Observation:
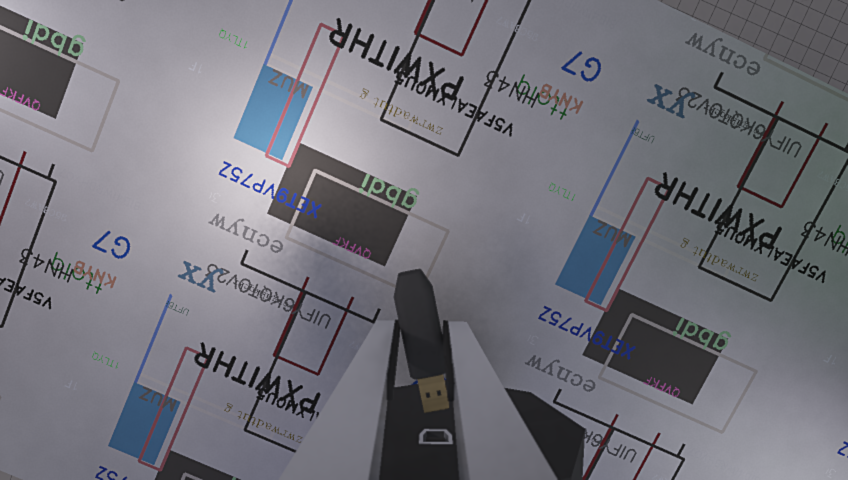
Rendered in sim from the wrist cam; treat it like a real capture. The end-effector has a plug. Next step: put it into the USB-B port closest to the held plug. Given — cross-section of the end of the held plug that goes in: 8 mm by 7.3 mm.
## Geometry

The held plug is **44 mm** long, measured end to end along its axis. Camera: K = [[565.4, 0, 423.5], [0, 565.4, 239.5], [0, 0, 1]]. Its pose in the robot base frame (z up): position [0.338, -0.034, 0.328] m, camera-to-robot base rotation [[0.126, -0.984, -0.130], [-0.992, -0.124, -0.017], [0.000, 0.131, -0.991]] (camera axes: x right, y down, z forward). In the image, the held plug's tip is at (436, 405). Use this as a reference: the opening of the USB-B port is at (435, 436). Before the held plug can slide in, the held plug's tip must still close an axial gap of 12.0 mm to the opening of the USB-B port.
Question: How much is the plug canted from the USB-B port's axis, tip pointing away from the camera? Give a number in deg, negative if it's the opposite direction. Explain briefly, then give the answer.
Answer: If it were straight, the plug would be seen about 66° from end-on
It's seen about 66° from end-on
Its tail end leans 66 - 66 = 0°
Answer: 0
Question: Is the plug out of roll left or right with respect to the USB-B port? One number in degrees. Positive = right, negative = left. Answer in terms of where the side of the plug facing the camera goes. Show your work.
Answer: Across its tip, its midline runs from (424, 408) to (448, 403)
Matched to the USB-B port, that would run from (424, 408) to (448, 403)
So it's rolled about 0°
Answer: 0
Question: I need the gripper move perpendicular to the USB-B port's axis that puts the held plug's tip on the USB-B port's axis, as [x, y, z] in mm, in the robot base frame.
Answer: [0.0, 0.1, -3.3]
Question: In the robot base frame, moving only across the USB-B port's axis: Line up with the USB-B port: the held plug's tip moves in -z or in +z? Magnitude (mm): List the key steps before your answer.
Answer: Move right ≈ -0.2 mm, along [0.11, -0.99, 0.03]
Move away from the camera ≈ 3.3 mm, along [0.00, -0.03, -1.00]
z: -0.2 × 0.03 + 3.3 × -1.0 = -3.3 mm
Answer: 3.3 mm -z
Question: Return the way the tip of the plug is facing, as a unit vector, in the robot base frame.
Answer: [-0.95, -0.31, -0.01]
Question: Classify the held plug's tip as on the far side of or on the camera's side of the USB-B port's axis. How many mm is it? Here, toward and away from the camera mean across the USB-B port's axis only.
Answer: 3.3 mm to the camera's side
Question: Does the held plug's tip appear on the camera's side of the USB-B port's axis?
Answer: Yes
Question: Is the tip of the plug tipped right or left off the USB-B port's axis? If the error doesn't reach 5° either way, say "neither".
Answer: Right
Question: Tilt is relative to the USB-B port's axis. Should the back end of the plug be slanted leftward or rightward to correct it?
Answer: It should be slanted rightward.
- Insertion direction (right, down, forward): [-0.01, 0.99, 0.13]
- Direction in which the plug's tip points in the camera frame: [0.19, 0.97, 0.14]
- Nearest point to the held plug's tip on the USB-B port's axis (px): (436, 401)
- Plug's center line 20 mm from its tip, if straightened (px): (437, 345)
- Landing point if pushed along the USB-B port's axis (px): (436, 441)
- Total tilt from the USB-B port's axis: 12°
